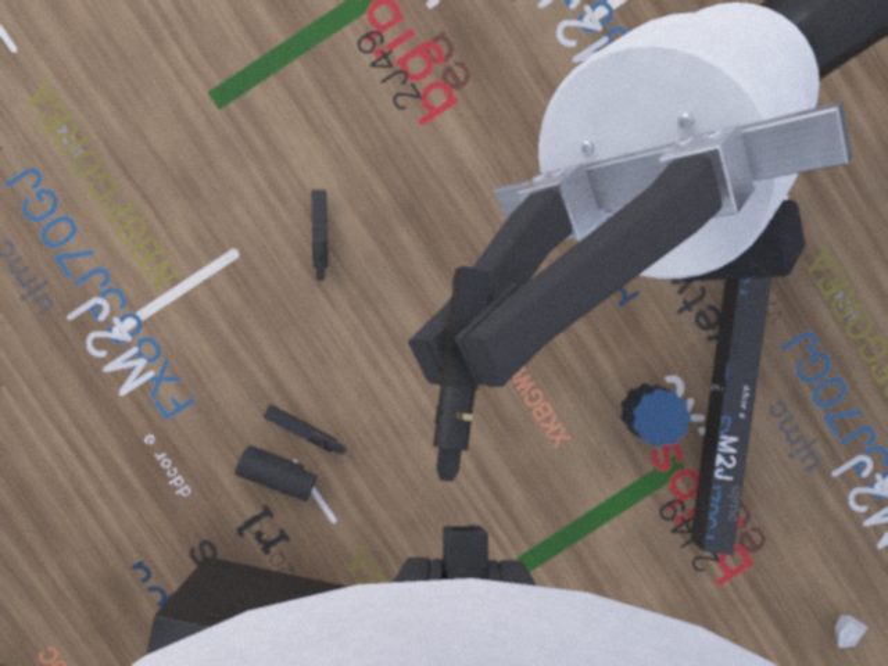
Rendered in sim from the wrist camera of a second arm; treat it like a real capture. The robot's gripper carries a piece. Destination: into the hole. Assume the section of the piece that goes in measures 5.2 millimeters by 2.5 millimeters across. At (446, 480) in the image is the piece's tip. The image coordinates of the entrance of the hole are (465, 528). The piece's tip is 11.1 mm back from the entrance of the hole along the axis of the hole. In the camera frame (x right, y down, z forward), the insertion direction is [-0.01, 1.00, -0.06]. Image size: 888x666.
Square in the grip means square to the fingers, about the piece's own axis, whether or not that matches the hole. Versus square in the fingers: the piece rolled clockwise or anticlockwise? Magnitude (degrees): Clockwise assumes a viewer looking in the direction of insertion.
Can't tell exactly from this view: somewhere between 40° clockwise and 12° clockwise. A closer look or another angle would help.
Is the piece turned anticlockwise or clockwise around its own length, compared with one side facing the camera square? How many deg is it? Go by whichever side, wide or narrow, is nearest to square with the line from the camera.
Unclear from this view: somewhere between 2° anticlockwise and 30° anticlockwise. I'd look again from closer, or from another side.
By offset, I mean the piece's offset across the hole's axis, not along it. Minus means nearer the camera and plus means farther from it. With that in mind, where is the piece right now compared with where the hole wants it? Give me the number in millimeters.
-3.7 mm
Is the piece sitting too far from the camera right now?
No
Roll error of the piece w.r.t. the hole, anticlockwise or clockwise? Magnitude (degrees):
Can't tell exactly from this view: somewhere between 3° clockwise and 25° anticlockwise. A closer look or another angle would help.
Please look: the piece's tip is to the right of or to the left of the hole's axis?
left
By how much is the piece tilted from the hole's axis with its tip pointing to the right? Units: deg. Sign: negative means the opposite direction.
-7
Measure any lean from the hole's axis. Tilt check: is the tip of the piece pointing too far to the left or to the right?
left
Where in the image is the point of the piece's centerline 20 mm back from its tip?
(457, 390)
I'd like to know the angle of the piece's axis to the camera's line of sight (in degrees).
86°
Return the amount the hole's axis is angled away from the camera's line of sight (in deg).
77°
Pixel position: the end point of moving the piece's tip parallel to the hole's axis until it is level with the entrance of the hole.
(445, 532)
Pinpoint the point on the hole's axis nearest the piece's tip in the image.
(465, 478)
